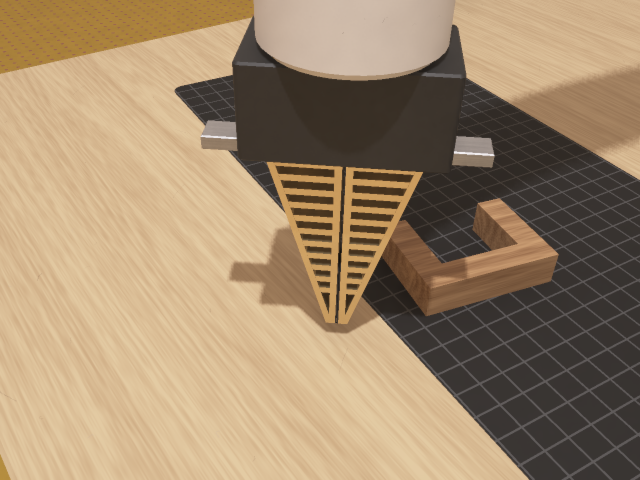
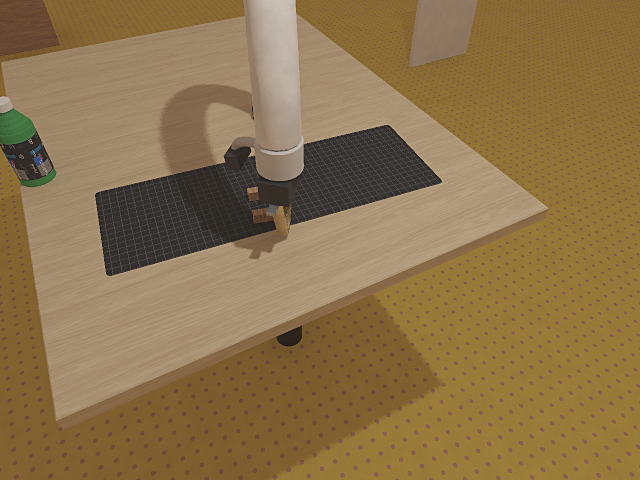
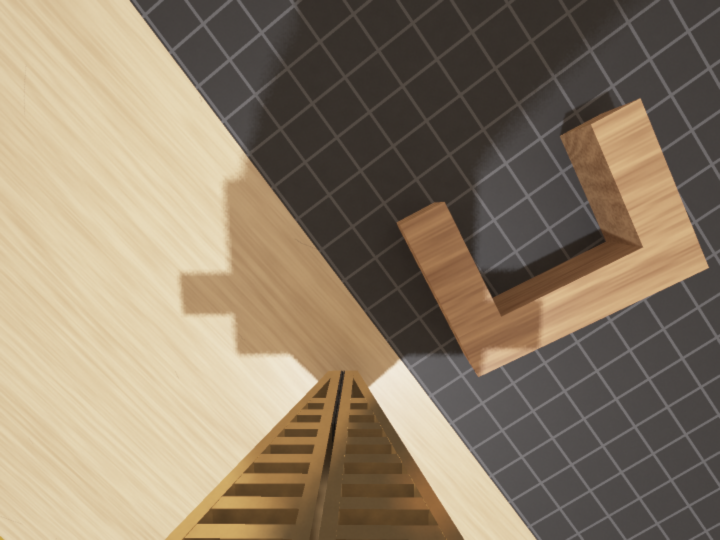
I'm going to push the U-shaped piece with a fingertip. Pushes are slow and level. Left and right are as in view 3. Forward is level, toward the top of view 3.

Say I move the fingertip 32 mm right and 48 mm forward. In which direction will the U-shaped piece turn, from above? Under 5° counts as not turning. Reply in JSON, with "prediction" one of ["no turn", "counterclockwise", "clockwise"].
{"prediction": "clockwise"}
